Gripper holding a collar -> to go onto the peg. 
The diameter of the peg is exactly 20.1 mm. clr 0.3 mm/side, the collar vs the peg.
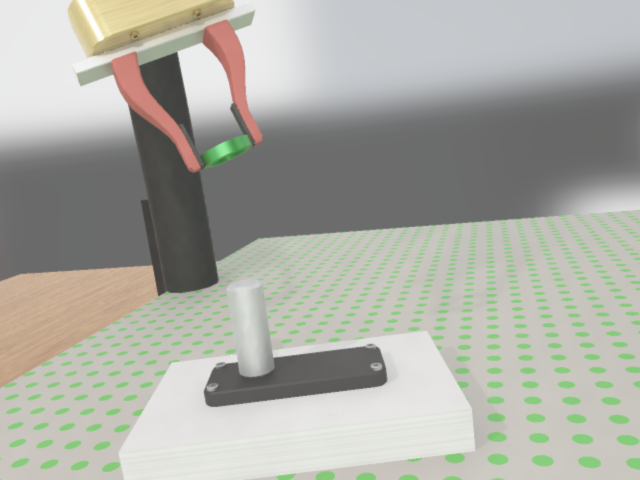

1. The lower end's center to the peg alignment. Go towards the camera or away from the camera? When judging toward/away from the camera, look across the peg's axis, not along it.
Away
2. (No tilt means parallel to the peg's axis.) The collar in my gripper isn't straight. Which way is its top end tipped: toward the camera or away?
Away from the camera.
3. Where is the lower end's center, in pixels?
x=228, y=157
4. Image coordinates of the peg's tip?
x=243, y=283
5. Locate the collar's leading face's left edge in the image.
x=204, y=168
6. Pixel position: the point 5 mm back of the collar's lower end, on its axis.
x=224, y=148
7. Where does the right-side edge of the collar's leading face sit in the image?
x=252, y=146
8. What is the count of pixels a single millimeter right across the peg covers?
1.8
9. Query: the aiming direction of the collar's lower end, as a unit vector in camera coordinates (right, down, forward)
[0.43, 0.90, 0.08]
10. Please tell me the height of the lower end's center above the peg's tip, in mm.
69.5
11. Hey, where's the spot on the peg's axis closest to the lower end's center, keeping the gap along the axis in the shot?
x=224, y=157
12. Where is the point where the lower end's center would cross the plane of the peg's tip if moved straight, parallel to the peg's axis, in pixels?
x=248, y=285
